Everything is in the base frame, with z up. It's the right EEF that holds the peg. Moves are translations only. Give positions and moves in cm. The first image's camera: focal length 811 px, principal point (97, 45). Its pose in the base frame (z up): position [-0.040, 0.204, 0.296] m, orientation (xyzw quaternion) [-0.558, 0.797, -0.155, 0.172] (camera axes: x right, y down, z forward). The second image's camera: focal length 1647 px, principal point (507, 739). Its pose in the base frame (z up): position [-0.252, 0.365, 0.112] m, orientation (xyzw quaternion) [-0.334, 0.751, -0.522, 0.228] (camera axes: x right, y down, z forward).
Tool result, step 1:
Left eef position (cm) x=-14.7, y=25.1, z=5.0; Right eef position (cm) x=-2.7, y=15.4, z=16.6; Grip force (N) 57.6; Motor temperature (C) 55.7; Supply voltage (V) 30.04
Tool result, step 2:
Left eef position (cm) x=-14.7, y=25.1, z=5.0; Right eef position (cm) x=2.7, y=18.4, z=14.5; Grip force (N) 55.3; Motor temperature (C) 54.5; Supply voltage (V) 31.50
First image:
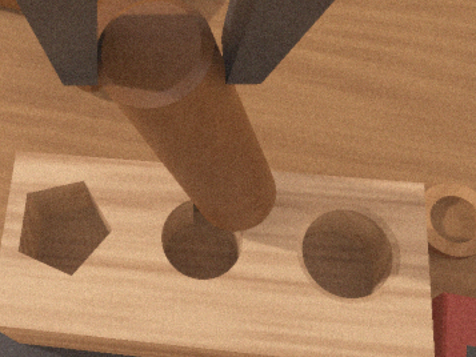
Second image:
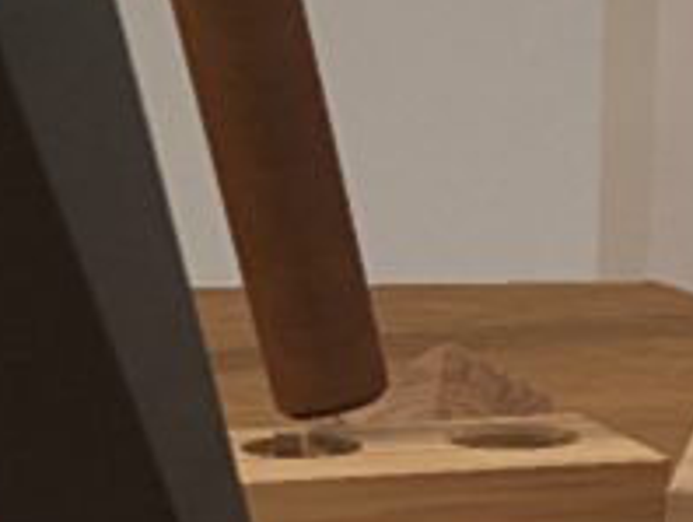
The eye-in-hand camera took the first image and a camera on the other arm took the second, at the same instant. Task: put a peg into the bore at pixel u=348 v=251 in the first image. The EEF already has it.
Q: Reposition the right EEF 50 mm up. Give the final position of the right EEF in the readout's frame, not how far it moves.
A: x=2.7, y=18.4, z=19.5
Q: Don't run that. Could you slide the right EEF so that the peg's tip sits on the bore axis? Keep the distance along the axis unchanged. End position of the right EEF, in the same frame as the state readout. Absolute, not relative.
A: x=0.1, y=16.0, z=14.5
